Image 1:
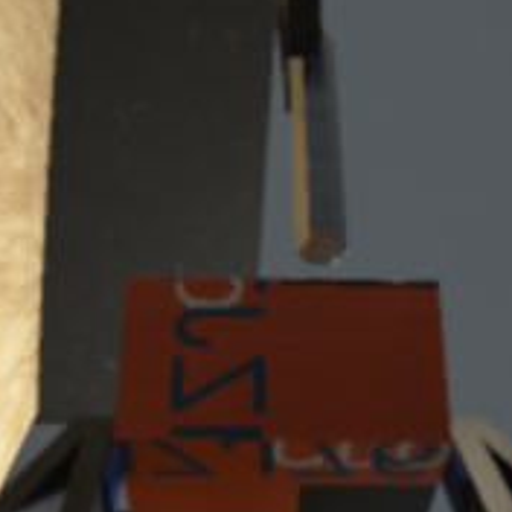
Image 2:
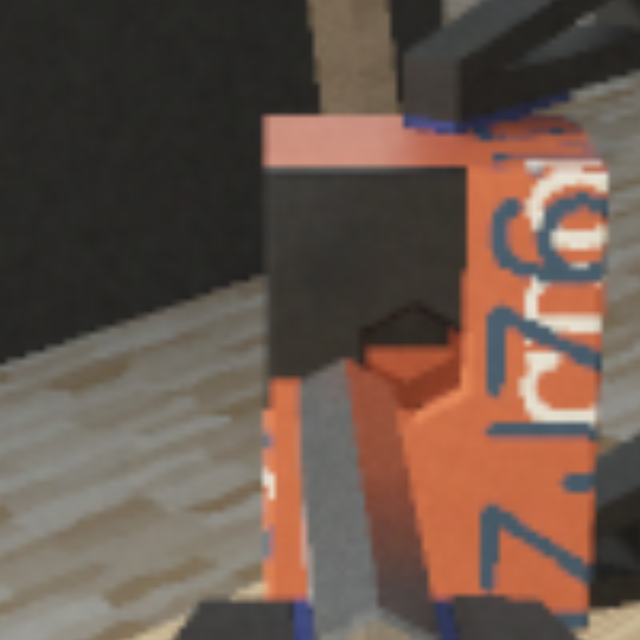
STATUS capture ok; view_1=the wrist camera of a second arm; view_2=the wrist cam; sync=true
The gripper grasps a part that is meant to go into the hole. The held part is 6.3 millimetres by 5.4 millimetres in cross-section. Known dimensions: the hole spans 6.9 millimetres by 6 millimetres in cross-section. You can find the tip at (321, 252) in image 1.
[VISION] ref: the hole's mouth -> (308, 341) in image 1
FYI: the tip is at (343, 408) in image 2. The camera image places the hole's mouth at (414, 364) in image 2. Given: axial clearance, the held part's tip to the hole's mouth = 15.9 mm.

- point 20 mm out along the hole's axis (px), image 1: (305, 199)
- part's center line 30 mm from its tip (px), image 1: (313, 77)
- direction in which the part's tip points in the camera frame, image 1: [-0.01, 0.89, -0.46]
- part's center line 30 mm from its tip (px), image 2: (369, 611)
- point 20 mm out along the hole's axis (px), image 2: (435, 465)
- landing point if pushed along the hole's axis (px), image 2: (335, 332)
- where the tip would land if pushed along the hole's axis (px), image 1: (324, 366)
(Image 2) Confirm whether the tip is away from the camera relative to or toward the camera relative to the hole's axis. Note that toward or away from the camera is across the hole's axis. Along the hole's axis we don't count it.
toward
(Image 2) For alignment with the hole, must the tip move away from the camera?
yes
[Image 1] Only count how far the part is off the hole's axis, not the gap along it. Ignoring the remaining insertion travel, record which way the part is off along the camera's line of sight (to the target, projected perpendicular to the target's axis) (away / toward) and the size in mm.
Away, 5.2 mm
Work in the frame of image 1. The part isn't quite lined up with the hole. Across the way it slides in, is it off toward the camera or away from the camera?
away
